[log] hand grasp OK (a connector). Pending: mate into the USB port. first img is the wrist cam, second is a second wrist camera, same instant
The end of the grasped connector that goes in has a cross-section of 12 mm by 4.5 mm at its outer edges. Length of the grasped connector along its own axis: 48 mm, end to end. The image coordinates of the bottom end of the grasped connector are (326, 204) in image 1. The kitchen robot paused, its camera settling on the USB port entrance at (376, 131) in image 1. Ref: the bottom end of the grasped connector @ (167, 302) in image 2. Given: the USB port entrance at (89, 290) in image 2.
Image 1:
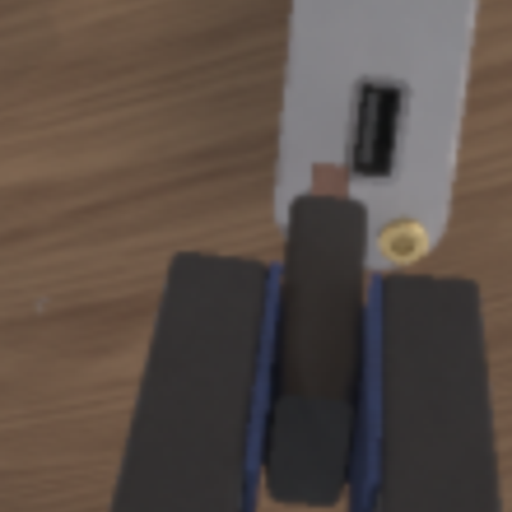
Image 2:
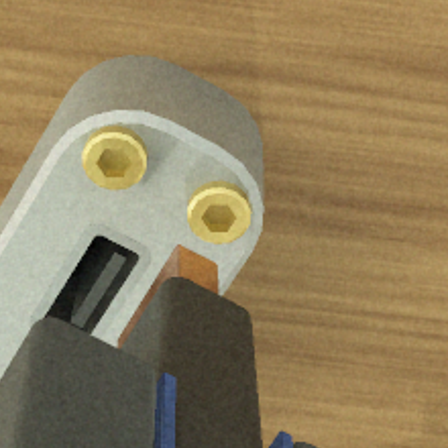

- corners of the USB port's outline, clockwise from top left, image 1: (361, 83), (402, 87), (391, 178), (351, 174)
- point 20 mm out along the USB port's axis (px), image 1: (377, 199)
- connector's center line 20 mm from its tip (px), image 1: (320, 294)
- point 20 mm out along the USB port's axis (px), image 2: (67, 407)
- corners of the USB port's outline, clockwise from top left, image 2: (96, 232), (141, 255), (82, 347), (38, 325)
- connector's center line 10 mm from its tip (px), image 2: (166, 354)
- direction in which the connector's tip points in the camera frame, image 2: [0.00, -0.34, 0.94]
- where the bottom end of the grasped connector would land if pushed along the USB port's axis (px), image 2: (171, 261)
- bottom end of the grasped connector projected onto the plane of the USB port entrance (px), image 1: (328, 178)
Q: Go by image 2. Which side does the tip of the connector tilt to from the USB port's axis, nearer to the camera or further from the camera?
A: further
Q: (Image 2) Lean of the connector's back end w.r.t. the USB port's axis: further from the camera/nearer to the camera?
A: nearer
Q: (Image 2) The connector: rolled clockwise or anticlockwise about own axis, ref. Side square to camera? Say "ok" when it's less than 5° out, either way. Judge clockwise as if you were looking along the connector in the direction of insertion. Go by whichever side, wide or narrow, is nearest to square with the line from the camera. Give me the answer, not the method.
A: clockwise
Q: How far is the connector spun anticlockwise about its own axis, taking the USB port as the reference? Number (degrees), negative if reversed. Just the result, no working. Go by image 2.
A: 0
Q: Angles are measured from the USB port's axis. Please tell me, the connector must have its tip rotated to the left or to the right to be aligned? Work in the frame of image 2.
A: To the right.
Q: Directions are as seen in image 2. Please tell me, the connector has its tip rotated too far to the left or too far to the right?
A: Too far to the left.
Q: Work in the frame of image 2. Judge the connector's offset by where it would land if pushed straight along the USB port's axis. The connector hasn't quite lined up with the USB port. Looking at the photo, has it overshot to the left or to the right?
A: It has overshot to the right.
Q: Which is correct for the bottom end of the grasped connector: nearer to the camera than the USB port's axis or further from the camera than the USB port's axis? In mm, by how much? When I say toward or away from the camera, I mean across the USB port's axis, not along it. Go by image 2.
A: 4.7 mm nearer
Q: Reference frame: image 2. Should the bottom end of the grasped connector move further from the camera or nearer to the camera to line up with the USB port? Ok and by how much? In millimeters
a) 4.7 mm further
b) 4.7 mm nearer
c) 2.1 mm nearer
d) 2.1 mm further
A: a
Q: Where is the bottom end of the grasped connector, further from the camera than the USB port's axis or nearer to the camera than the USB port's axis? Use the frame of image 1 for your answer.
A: further
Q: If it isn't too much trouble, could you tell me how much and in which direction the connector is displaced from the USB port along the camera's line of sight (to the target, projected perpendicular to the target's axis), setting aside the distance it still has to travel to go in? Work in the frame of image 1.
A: 6.7 mm away from the camera
